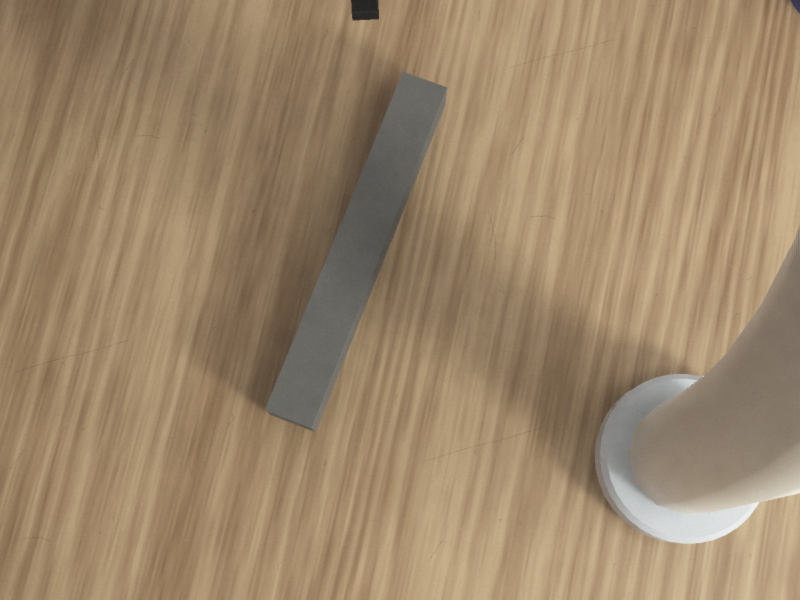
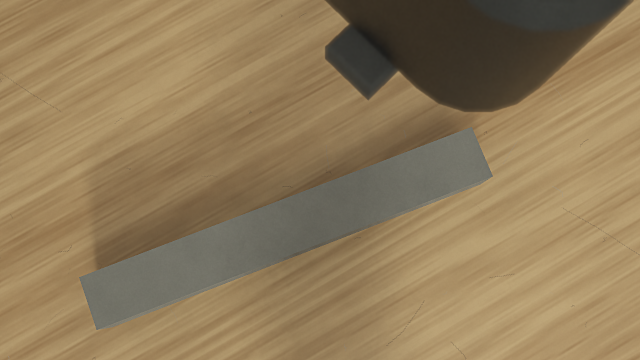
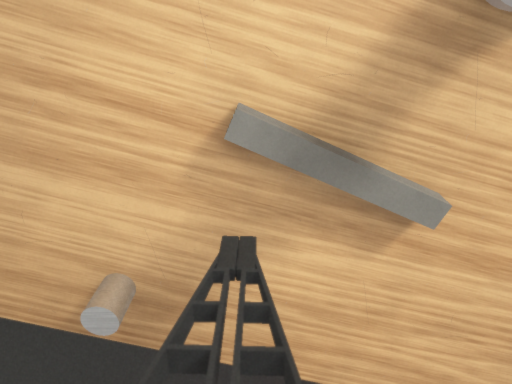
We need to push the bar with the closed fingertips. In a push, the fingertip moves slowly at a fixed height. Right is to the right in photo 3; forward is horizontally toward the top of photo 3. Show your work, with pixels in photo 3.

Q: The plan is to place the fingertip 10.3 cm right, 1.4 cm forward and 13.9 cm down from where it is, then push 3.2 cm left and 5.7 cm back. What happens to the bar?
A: Center of mass: (339, 167)
Path: (372, 137) to (328, 199)
Looking along the push, its line passes 0.7 cm left of the center of mass.
Pushing on the left turns it clockwise.
Answer: It slides, and turns clockwise by about 20° (seen from above).
